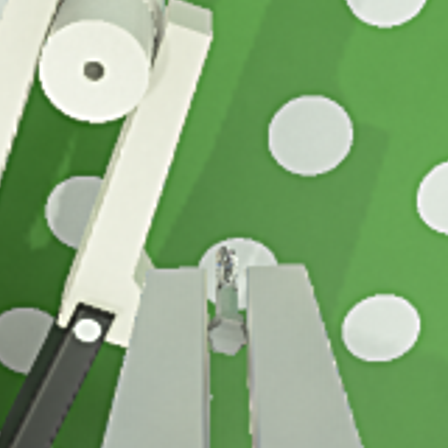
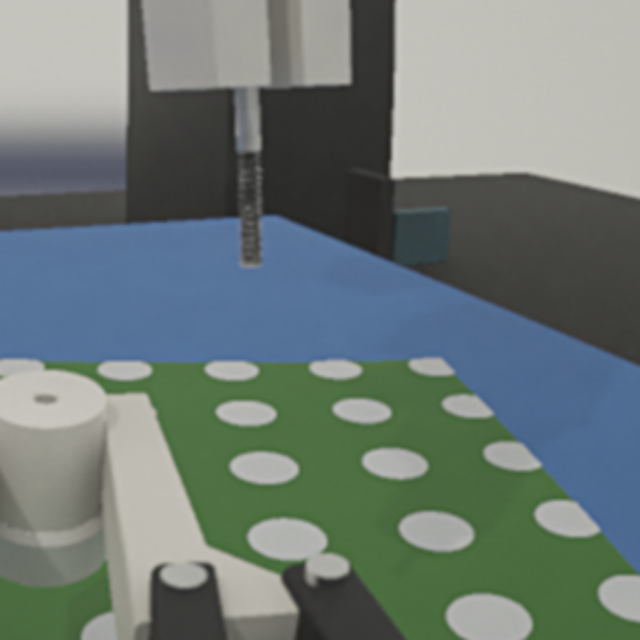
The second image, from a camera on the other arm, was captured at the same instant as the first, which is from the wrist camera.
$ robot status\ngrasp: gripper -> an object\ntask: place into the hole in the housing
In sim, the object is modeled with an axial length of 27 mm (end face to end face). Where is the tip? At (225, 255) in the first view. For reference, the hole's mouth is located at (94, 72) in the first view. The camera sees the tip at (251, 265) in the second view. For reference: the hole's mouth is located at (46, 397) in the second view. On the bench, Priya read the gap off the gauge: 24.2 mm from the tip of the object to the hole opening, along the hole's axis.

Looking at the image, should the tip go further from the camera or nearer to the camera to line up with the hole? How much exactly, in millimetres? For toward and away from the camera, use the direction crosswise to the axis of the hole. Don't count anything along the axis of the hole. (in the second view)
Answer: Further, 6.8 mm
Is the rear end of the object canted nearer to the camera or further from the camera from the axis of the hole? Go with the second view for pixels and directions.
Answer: Further
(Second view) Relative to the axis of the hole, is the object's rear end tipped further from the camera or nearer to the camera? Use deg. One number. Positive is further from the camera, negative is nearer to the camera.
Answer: 9.6
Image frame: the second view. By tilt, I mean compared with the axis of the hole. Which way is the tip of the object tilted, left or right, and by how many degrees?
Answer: Right, 4.5 degrees
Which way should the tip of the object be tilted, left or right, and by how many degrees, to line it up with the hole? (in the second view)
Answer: Left, 4.5 degrees
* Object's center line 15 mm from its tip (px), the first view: (226, 297)
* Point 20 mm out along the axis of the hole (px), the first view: (79, 128)
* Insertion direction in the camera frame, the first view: [0.02, -0.34, 0.94]
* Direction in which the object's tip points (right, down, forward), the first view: [0.01, -0.16, 0.99]
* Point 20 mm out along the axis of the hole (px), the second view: (47, 268)
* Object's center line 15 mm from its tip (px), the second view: (248, 146)
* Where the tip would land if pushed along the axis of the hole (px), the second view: (234, 431)
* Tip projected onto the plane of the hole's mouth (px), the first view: (224, 175)
